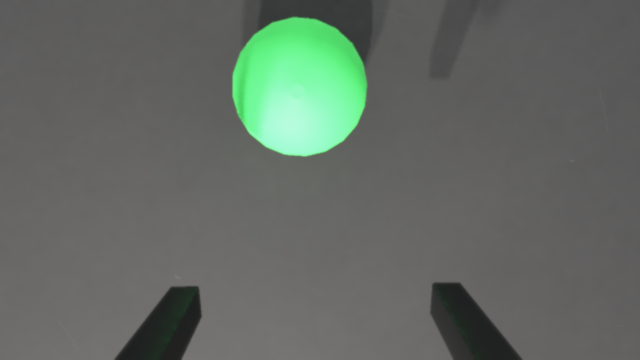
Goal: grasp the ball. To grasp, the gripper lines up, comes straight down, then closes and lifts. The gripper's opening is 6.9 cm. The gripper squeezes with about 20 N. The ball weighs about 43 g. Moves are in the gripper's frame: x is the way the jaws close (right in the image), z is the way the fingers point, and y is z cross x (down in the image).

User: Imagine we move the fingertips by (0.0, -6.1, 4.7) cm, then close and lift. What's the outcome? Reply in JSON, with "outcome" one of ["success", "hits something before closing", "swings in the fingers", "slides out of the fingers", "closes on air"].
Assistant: {"outcome": "success"}
